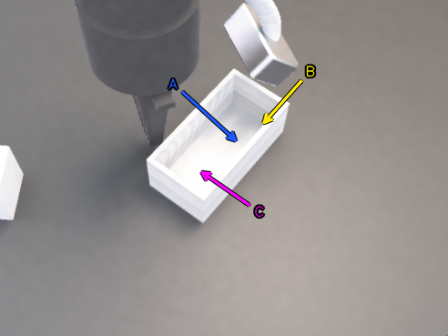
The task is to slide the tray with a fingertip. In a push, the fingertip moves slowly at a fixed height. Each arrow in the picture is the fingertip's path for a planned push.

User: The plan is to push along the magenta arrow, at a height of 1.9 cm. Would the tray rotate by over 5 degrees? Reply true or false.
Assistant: true
